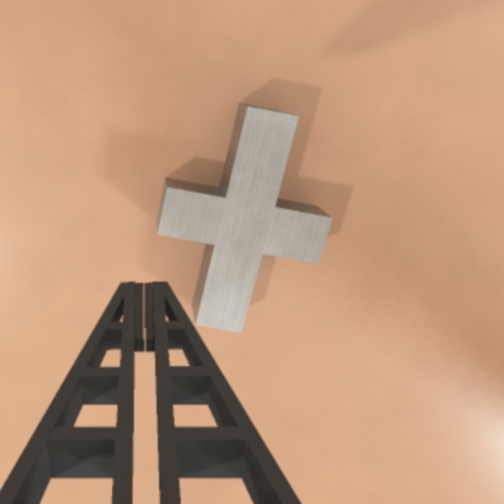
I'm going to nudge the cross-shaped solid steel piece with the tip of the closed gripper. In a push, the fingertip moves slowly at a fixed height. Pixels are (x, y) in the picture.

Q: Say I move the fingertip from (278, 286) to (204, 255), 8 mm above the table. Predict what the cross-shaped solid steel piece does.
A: It slides, and turns clockwise by about 30° (seen from above).
